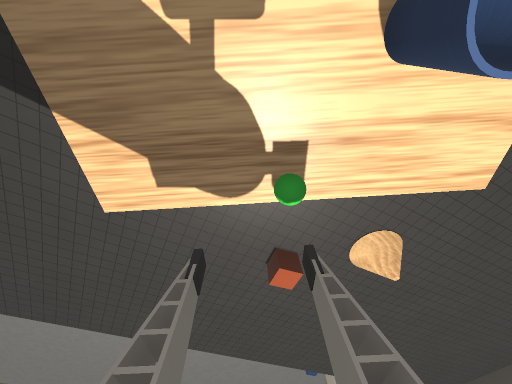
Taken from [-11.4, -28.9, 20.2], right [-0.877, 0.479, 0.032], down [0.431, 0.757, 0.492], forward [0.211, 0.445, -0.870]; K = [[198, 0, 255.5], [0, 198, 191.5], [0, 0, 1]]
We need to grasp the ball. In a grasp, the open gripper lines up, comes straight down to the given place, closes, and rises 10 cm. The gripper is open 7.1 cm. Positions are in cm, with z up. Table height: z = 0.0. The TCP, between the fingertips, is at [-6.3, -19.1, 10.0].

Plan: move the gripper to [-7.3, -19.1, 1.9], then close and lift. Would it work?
No.

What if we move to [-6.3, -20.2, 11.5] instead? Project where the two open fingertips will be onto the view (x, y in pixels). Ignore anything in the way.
[189, 265] and [302, 260]

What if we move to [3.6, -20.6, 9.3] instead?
[96, 282] and [183, 279]
